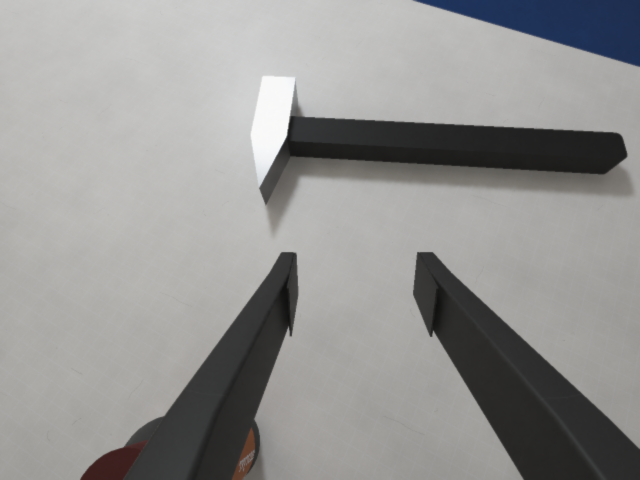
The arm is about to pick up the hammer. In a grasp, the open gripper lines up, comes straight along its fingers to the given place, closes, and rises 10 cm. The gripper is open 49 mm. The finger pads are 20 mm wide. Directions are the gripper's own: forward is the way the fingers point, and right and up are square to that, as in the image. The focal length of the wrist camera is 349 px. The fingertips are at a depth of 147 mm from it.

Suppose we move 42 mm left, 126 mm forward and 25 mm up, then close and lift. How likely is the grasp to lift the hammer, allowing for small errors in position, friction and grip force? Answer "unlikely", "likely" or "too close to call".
too close to call
